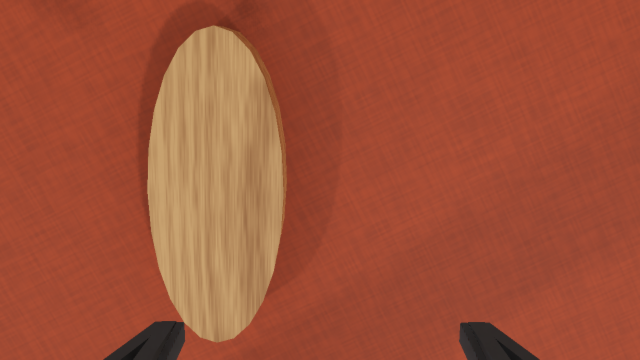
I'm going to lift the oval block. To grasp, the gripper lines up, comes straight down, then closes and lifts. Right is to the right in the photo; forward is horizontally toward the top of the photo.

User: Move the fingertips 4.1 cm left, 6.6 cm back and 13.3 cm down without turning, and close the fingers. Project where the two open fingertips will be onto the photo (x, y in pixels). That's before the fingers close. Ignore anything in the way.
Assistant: (163, 332) and (289, 332)

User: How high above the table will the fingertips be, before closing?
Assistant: 1.0 cm

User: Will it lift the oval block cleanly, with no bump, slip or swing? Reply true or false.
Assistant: false
